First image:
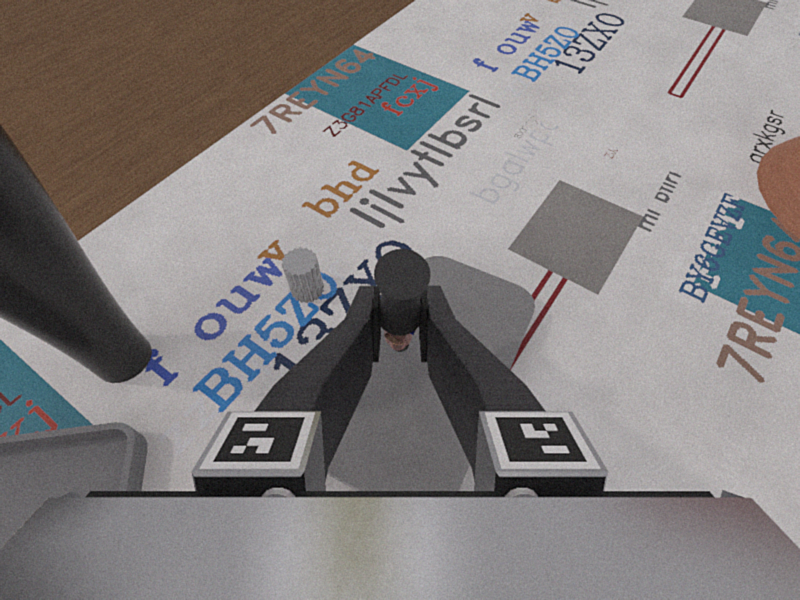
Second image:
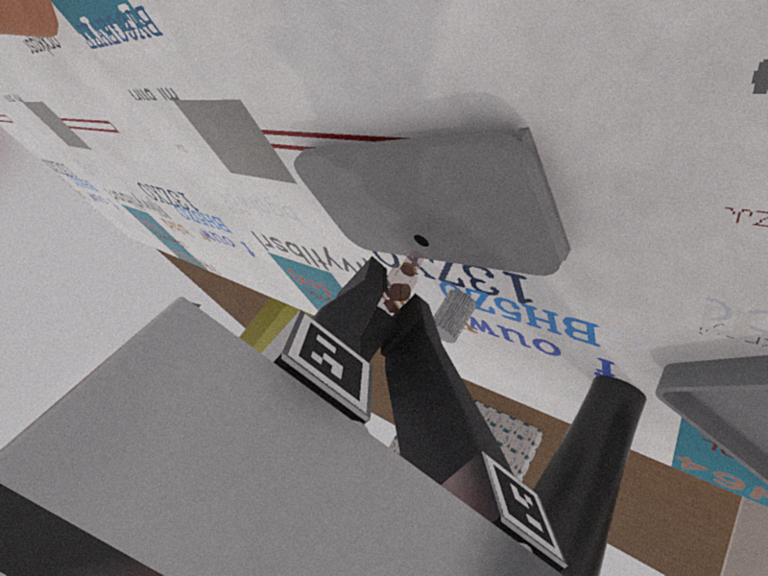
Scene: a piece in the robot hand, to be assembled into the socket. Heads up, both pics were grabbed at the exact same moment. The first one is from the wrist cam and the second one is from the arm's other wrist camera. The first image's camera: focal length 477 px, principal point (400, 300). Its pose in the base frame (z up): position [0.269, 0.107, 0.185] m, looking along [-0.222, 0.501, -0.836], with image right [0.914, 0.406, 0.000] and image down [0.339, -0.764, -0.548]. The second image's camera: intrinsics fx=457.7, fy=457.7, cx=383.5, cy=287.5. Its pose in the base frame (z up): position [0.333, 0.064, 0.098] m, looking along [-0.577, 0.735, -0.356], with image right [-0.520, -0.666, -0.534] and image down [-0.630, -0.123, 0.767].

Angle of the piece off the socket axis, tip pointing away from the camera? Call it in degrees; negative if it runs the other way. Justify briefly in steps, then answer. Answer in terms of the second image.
If it were straight, the piece would be seen about 64° from end-on
It's seen about 53° from end-on
Its back end leans 64 - 53 = 11° nearer to the camera, so its tip points further from the camera
Answer: 11
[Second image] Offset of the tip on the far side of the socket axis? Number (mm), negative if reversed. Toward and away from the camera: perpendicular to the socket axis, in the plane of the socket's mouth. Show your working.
The second image: tip at (416, 256), socket at (421, 240)
The first image: tip at (397, 343), socket at (400, 344)
Let g be the gap along the axis, d the offset away from the second image's camera, and s the offset to the right in the second image
s ≈ 2.0 mm
In the second image it looks 5.8 mm out along the axis: 0.88 g + 0.47 d = 5.8
In the first image it looks 0.5 mm out along the axis: 0.47 g + 0.85 d - 0.23 s = 0.5
Solving: g = 8.5 mm, d = -3.6 mm
Answer: -3.6
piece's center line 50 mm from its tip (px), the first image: (401, 290)
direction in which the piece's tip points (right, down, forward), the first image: [-0.02, 0.39, 0.92]
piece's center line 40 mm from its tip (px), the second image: (365, 335)
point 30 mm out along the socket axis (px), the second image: (381, 299)
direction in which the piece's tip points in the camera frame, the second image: [0.47, -0.71, 0.52]
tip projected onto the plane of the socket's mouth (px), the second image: (428, 240)
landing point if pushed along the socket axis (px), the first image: (397, 352)
